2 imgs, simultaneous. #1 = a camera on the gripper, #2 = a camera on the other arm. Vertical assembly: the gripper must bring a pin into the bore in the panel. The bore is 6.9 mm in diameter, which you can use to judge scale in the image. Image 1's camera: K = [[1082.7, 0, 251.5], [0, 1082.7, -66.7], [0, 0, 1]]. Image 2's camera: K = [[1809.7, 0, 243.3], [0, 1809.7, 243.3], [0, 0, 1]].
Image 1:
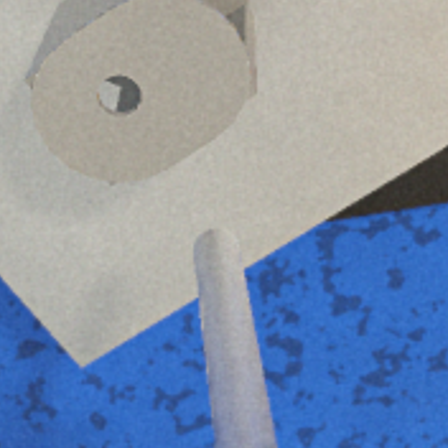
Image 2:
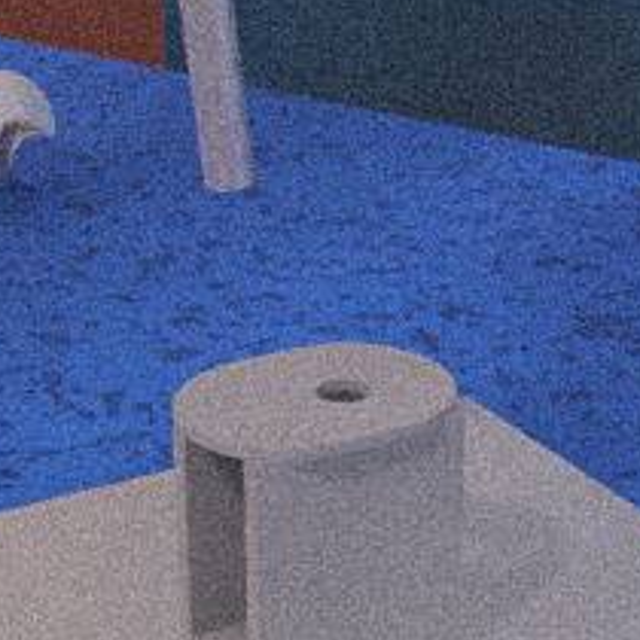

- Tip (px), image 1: (215, 248)
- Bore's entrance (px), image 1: (119, 96)
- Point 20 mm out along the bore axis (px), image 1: (104, 159)
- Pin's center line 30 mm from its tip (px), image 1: (238, 397)
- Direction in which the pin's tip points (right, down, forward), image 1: [-0.12, -0.27, 0.95]
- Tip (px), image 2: (230, 182)
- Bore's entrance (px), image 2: (343, 391)
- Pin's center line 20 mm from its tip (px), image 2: (209, 27)
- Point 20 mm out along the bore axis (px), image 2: (343, 236)
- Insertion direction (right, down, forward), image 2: [0.02, 0.94, 0.34]
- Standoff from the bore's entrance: 22 mm
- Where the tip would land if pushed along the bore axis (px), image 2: (234, 346)
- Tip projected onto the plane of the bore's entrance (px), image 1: (218, 168)
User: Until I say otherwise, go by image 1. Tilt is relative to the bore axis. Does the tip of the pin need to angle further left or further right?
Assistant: Further right
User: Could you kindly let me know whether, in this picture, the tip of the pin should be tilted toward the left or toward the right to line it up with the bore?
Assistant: The tip should be tilted toward the right.
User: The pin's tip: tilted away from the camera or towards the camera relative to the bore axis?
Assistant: Away
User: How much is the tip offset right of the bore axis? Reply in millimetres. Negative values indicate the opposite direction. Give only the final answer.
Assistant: 17
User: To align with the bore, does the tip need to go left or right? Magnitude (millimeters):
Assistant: Left, 17 mm
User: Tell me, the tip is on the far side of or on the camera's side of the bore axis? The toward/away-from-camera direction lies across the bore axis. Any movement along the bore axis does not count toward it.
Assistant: Far side
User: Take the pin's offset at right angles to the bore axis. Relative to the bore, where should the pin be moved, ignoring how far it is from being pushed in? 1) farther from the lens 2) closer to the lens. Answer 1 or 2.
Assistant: 2
